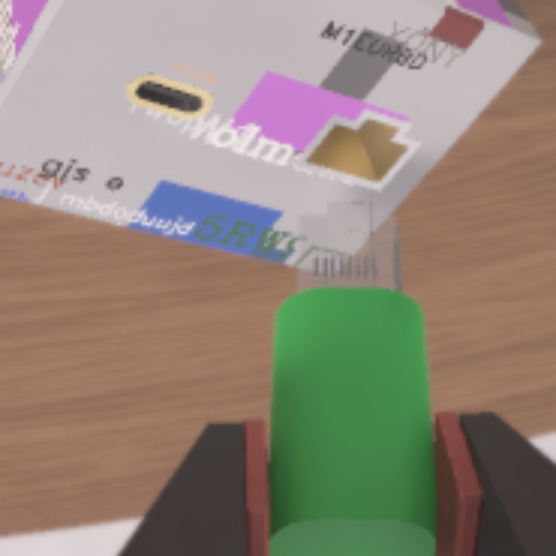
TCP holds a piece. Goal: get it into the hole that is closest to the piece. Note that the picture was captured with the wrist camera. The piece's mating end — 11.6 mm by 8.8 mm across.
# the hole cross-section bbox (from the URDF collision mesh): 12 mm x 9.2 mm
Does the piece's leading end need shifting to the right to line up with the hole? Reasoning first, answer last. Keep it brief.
Tip at [346, 234], hole at [357, 154]
Gap along the axis ≈ 10.4 mm
Pushed straight in, it lands at [325, 172]
Its miss has a component of 37.3 px to the left
Scale that way ≈ 7.96 px/mm
Offset = 37.3 / 7.96 = 4.7 mm
=> yes
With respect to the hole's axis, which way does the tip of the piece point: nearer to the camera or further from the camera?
further
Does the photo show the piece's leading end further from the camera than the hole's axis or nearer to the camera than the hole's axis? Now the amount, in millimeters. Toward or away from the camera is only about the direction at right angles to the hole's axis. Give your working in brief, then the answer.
Tip at [346, 234], hole at [357, 154]
Gap along the axis ≈ 10.4 mm
Pushed straight in, it lands at [325, 172]
Its miss has a component of 6.0 px further from the camera
Scale that way ≈ 5.16 px/mm
Offset = 6.0 / 5.16 = 1.2 mm
=> 1.2 mm further
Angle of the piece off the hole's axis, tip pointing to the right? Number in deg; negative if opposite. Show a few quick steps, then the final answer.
Tip at [346, 234]
30 mm back along its center line: [350, 434]
If it were straight, that would be at [419, 447]
The difference has a component of 59.0 px to the left
At about 9.74 px/mm, that's 59.0 / 9.74 = 6.1 mm
Its back end leans asin(6.1 / 30) = 12° that way, so its tip points to the right
=> +12
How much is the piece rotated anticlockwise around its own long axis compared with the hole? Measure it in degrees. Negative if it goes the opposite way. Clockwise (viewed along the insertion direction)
+32
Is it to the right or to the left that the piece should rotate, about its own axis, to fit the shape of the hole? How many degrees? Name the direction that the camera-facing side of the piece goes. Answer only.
32° right
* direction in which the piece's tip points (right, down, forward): [0.10, -0.54, 0.84]
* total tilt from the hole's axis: 16°
